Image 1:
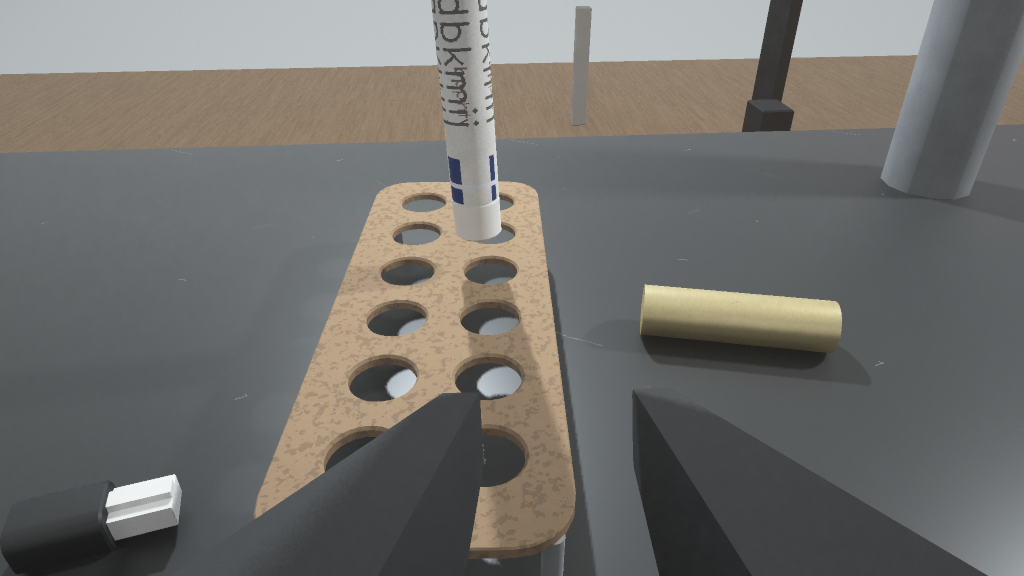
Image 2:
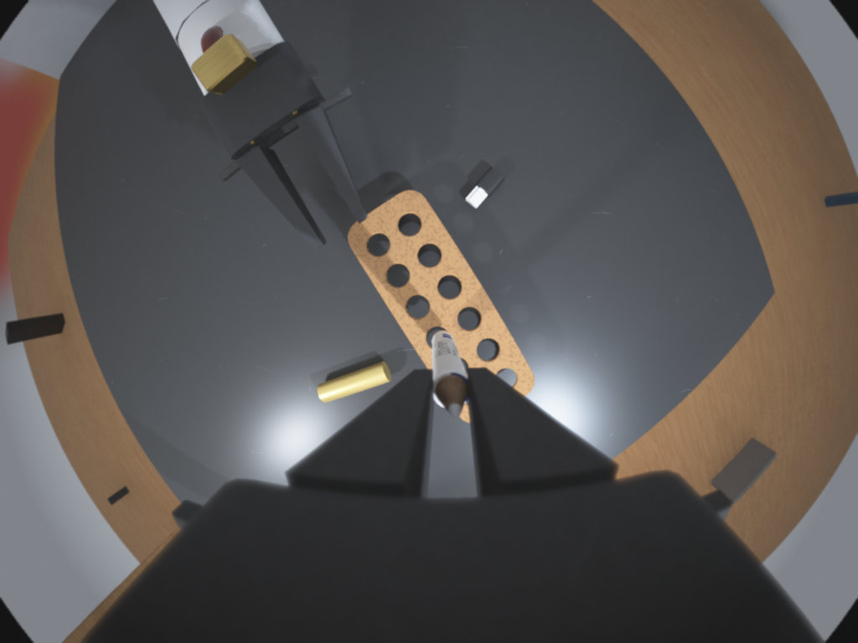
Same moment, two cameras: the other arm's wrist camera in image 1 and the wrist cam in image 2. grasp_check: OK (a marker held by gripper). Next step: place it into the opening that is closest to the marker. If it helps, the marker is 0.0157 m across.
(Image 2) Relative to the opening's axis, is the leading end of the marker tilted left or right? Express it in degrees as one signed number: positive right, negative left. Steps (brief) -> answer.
Leading end at [442, 340]
50 mm back along its center line: [445, 356]
If it were straight, that would be at [441, 357]
The difference has a component of 4.5 px right
At about 1.72 px/mm, that's 4.5 / 1.72 = 2.6 mm
Its tail end leans asin(2.6 / 50) = 3° that way, so its leading end points left
So: -3

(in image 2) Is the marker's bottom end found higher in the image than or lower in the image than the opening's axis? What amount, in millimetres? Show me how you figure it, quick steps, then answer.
Leading end at [442, 340], opening at [437, 338]
Gap along the axis ≈ 13.5 mm
Pushed straight in, it lands at [443, 337]
Its miss has a component of 0.7 px up in the image
Scale that way ≈ 1.26 px/mm
Offset = 0.7 / 1.26 = 0.6 mm
So: higher, 0.6 mm

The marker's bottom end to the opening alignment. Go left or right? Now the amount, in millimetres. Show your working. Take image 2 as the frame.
Leading end at [442, 340], opening at [437, 338]
Gap along the axis ≈ 13.5 mm
Pushed straight in, it lands at [443, 337]
Its miss has a component of 5.3 px right
Scale that way ≈ 1.29 px/mm
Offset = 5.3 / 1.29 = 4.1 mm
So: left, 4.1 mm

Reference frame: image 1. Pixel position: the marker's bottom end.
[478, 232]

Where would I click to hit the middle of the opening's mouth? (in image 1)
[490, 269]

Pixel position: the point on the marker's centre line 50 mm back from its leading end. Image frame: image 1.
[465, 82]

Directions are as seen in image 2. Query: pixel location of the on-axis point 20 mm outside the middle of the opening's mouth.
[436, 343]

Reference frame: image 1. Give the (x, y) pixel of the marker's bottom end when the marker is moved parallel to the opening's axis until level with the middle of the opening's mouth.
[479, 267]

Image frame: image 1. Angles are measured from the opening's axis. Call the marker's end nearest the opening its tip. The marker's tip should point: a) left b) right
a

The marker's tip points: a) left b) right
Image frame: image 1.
b
